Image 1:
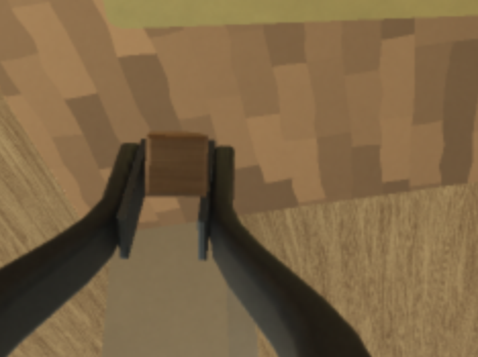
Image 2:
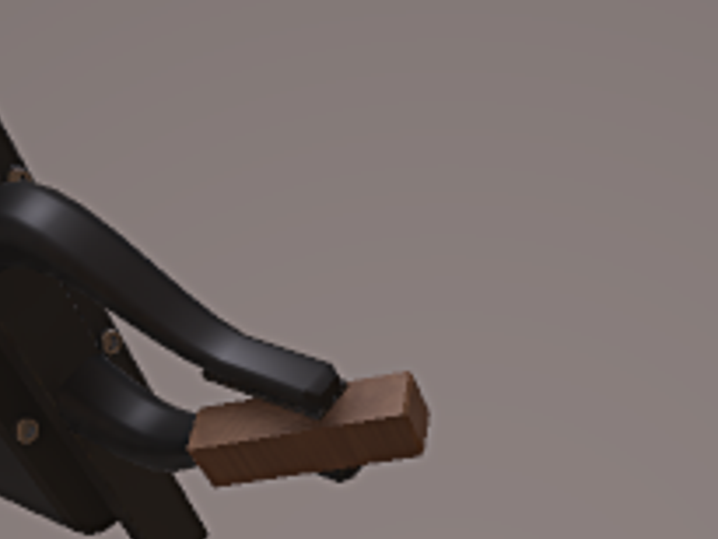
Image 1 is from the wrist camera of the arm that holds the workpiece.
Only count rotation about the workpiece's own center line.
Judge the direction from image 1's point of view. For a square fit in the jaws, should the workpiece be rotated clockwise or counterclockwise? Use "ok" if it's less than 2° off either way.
ok
